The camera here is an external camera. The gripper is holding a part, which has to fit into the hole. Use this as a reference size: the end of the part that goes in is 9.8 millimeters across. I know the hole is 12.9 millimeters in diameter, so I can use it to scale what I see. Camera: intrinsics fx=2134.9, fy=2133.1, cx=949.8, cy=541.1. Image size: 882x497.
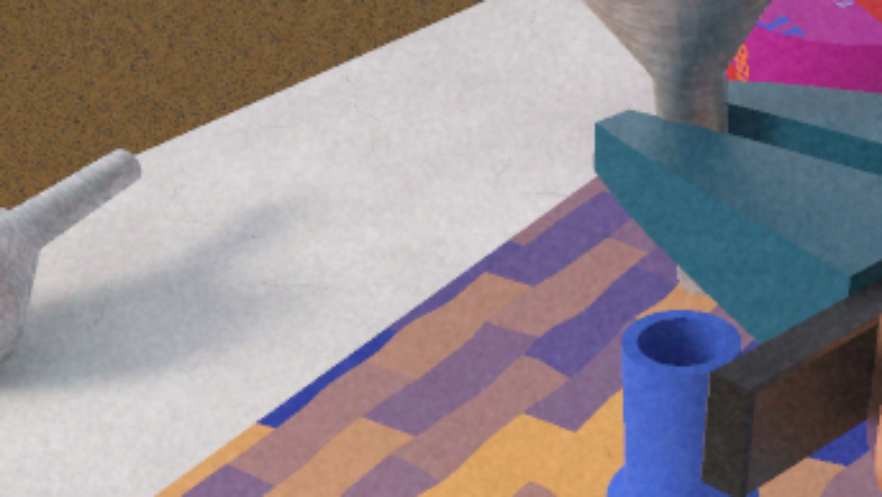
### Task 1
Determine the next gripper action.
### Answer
Tilt the part's back end 4 deg right and 4 deg away from the camera, pivoting on its tip. Move the part 4 mm left and 6 mm away from the camera. Then guide it straight in.
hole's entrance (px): [681, 341]
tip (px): [707, 278]
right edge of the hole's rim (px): [725, 342]
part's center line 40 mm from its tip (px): [683, 22]
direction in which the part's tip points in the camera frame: [0.00, 0.73, 0.68]
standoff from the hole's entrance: 14 mm
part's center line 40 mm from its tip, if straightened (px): [706, 11]
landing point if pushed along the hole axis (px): [707, 363]
